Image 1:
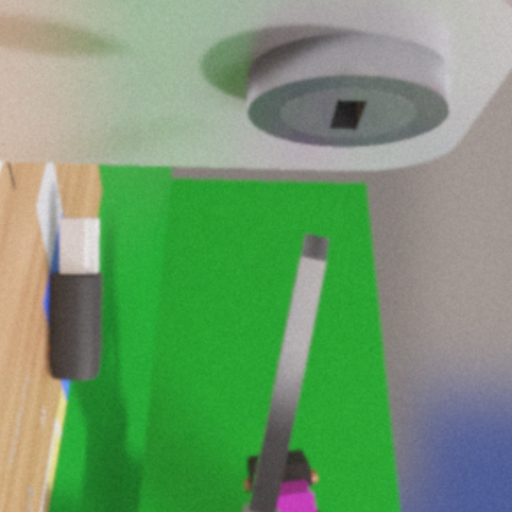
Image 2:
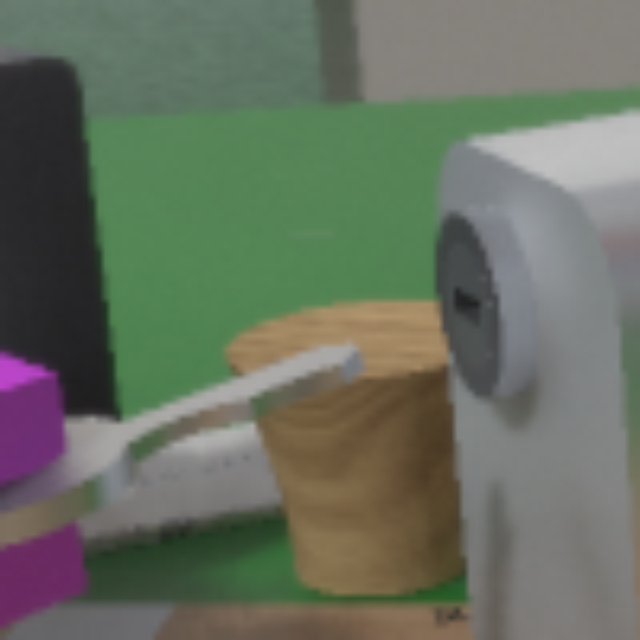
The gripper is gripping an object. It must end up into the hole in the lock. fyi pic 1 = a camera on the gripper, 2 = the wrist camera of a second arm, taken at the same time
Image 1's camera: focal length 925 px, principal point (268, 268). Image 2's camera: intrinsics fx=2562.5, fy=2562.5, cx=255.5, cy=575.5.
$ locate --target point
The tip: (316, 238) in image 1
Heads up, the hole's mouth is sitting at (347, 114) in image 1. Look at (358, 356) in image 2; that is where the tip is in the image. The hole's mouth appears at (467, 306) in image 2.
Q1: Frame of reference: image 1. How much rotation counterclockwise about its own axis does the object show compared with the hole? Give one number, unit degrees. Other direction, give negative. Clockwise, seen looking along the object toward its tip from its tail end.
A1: 0
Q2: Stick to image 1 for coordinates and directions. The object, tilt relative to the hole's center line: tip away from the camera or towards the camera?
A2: away
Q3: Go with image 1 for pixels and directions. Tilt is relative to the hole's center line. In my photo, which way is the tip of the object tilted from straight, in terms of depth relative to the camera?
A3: Away from the camera
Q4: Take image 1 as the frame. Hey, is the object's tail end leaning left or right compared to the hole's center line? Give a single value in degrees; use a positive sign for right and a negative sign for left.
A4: -11
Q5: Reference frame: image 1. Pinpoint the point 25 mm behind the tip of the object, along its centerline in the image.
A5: (264, 492)
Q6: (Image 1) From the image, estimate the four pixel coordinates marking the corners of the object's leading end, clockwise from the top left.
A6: (305, 233), (329, 238), (327, 243), (303, 238)
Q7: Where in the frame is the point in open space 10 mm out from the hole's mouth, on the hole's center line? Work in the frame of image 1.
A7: (347, 210)
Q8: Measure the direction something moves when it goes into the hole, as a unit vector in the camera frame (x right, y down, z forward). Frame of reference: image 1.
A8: [0.02, -0.98, 0.19]
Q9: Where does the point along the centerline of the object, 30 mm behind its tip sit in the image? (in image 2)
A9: (95, 456)
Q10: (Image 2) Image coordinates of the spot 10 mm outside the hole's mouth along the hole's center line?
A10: (379, 322)
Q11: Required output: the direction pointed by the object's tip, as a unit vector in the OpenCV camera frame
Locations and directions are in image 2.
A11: [0.92, -0.36, 0.14]
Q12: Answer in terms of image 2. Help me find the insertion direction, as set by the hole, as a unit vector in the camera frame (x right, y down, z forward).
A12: [0.96, -0.19, 0.22]
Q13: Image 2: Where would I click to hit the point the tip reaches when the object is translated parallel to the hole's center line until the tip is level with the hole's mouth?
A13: (471, 335)
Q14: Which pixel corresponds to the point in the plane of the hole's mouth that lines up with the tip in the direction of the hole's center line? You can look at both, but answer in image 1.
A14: (317, 116)
